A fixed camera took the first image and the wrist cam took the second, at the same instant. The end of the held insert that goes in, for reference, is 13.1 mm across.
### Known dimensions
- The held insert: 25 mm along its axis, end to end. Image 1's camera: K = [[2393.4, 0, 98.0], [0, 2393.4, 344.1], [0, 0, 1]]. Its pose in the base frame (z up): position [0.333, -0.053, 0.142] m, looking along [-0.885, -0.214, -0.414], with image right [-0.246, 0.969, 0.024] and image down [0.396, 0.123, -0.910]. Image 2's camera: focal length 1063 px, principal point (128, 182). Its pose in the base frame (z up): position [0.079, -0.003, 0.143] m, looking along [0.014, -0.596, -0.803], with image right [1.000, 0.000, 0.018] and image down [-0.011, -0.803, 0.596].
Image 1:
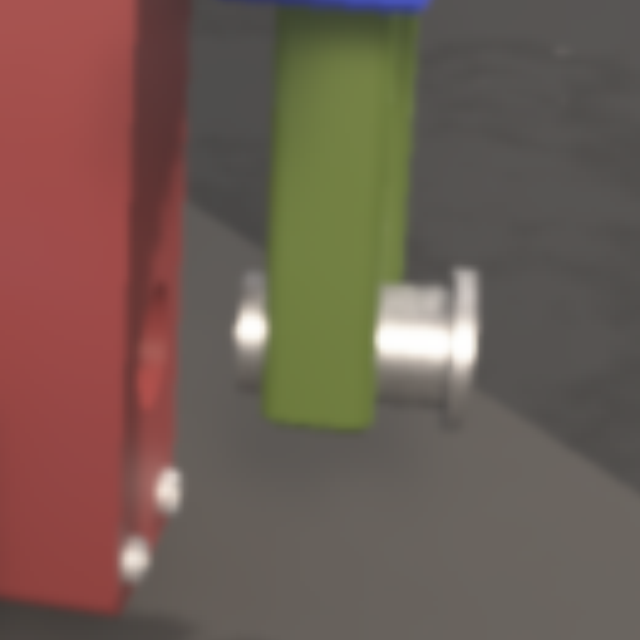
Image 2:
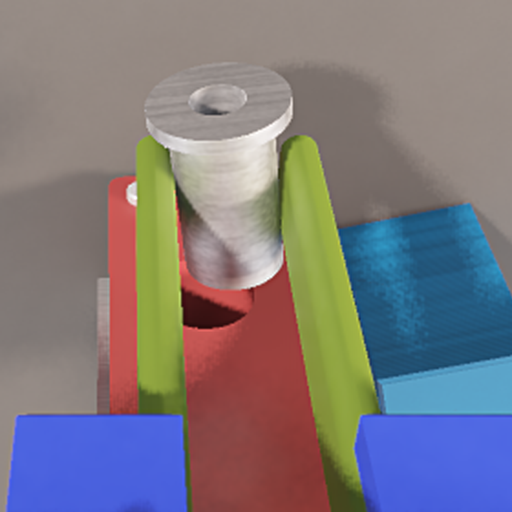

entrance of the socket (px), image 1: (153, 345)
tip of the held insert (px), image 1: (240, 332)
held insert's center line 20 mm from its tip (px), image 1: (423, 347)
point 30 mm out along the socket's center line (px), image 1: (418, 379)
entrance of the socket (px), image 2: (202, 292)
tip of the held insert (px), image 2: (234, 257)
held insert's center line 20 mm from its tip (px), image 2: (221, 132)
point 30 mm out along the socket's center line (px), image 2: (212, 115)
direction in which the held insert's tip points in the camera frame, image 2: [0.14, 0.81, 0.58]
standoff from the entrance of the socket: 10.5 mm
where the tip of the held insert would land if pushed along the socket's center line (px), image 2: (229, 314)
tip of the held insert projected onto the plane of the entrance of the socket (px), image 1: (148, 320)

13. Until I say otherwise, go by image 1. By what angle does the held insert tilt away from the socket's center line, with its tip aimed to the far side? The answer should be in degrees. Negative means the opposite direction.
-8

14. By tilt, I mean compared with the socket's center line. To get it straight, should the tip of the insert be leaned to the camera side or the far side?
Lean it 8° to the far side.

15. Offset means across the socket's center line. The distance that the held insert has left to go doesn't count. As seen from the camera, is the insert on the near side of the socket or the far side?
near

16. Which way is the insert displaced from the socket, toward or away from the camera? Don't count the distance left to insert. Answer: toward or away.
toward

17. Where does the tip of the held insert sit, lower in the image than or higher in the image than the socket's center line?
higher

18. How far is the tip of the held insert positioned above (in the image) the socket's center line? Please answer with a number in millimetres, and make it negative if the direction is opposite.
+2.7
